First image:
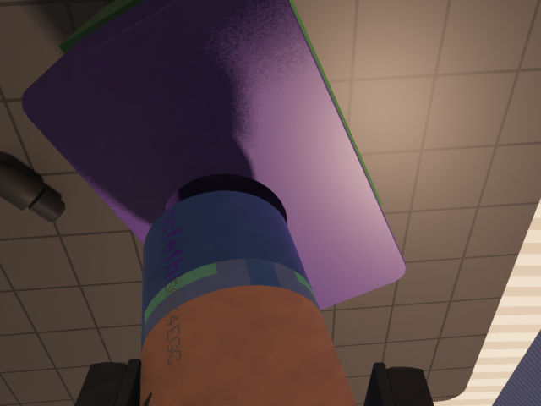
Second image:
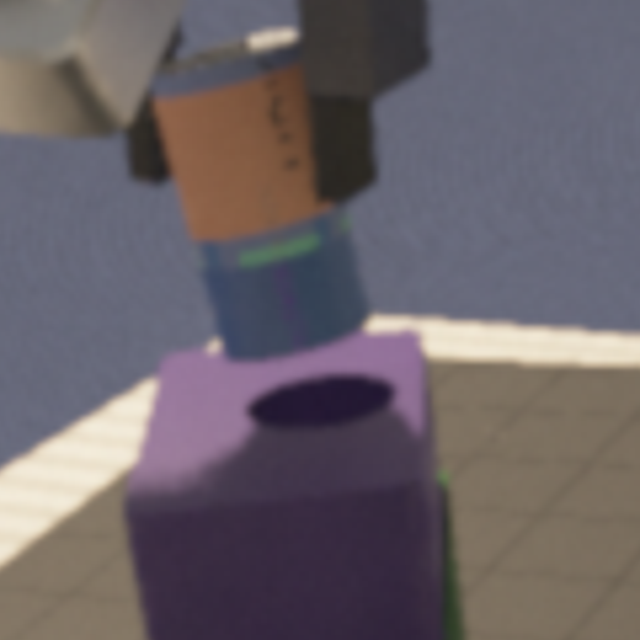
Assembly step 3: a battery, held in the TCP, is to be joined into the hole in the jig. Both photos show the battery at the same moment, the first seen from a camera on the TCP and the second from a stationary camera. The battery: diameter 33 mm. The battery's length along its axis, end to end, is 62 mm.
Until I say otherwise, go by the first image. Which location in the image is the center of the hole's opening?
[225, 227]

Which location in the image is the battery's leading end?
[218, 249]

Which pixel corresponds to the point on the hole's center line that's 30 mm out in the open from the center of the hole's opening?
[222, 315]

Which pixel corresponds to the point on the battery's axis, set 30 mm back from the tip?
[239, 366]

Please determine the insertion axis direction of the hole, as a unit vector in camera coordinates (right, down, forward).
[-0.07, -0.58, 0.82]

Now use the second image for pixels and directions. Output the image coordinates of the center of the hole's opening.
[321, 400]

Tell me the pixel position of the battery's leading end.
[298, 338]

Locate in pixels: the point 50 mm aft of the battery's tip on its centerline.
[238, 105]

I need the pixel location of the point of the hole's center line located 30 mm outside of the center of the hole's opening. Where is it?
[303, 268]

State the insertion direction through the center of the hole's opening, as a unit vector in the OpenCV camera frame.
[0.13, 0.88, 0.45]

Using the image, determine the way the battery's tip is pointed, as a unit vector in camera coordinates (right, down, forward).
[0.24, 0.91, 0.34]

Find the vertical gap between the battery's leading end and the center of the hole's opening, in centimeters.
1.69 cm

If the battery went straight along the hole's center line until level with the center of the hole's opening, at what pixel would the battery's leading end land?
[309, 413]

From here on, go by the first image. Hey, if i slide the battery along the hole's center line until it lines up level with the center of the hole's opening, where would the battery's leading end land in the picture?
[220, 206]

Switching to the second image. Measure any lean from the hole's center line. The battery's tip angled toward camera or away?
toward

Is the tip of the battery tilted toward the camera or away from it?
toward

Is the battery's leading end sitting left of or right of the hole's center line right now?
Left

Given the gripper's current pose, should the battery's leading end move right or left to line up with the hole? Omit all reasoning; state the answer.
Right

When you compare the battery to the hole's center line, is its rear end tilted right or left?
Left

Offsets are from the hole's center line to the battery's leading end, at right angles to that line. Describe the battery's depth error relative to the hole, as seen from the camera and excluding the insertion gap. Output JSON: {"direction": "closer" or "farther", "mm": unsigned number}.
{"direction": "closer", "mm": 6.4}

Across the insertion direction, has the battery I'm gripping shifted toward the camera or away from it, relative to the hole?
It has shifted toward the camera.

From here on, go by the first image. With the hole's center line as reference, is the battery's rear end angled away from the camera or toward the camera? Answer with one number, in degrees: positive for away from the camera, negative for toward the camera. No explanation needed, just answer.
1
